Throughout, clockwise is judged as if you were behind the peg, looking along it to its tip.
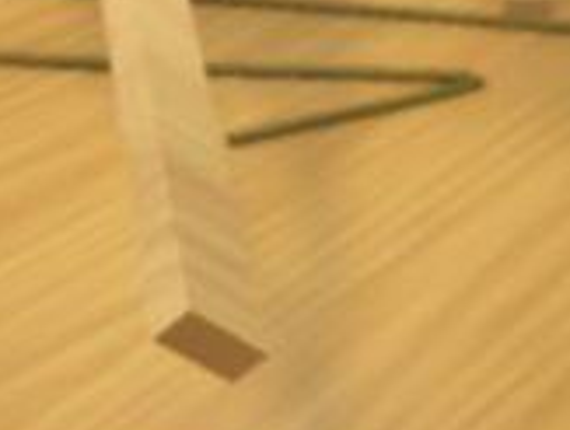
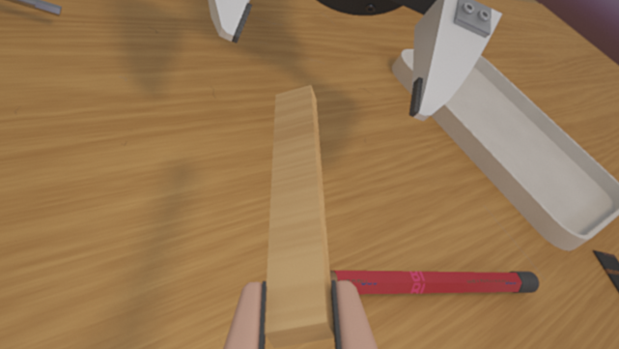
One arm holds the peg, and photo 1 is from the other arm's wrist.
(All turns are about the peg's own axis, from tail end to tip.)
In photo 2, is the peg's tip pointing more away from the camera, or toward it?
away
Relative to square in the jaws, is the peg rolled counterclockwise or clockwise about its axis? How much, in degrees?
17 degrees counterclockwise
